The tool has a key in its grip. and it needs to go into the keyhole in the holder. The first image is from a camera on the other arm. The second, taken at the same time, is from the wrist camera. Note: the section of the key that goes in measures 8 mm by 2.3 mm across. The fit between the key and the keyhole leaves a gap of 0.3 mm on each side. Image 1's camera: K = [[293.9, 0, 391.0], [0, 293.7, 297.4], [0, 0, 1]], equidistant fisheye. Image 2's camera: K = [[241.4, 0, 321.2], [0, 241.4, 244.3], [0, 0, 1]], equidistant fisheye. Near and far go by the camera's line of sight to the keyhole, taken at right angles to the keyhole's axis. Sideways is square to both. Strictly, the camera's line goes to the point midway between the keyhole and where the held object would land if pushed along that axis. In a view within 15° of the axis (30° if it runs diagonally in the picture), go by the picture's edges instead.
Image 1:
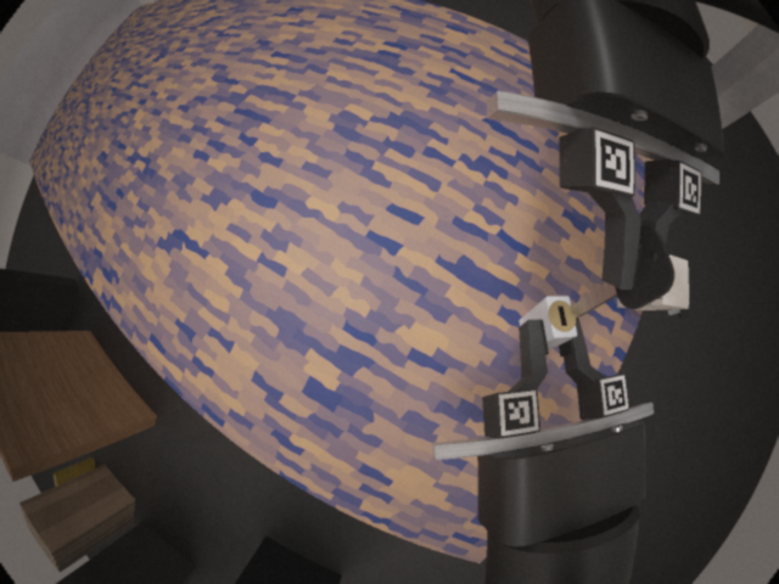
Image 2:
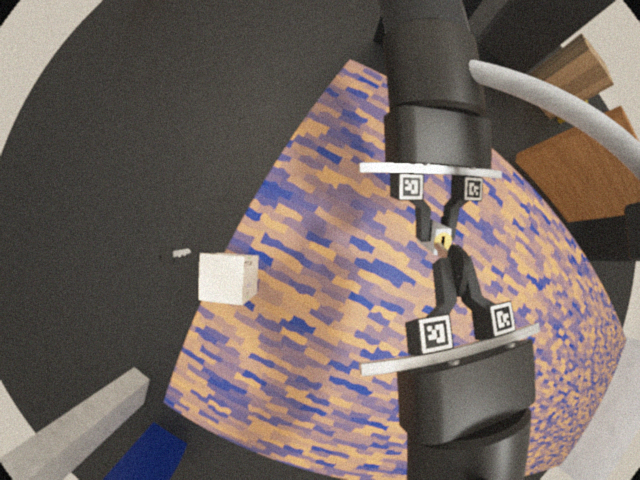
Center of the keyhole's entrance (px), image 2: (442, 242)
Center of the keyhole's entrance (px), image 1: (562, 315)
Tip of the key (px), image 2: (436, 246)
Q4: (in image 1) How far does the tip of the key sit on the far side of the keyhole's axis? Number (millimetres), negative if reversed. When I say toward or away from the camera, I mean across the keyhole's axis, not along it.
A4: 5.8
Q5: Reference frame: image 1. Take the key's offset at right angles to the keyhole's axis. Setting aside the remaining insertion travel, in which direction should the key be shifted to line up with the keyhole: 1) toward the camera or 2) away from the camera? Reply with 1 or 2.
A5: 1
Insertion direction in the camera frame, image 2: [-0.03, -0.31, 0.95]
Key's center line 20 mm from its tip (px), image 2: (445, 257)
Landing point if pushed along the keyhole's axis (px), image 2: (435, 245)
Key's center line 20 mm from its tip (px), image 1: (605, 289)
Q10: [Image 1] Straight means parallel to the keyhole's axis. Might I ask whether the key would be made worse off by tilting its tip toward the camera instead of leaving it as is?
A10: Yes
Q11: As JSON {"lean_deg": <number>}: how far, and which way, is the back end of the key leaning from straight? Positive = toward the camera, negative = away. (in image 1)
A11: {"lean_deg": -9}
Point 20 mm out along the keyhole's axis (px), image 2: (458, 252)
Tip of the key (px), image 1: (572, 309)
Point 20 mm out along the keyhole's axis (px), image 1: (589, 296)
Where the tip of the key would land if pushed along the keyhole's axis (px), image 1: (571, 310)
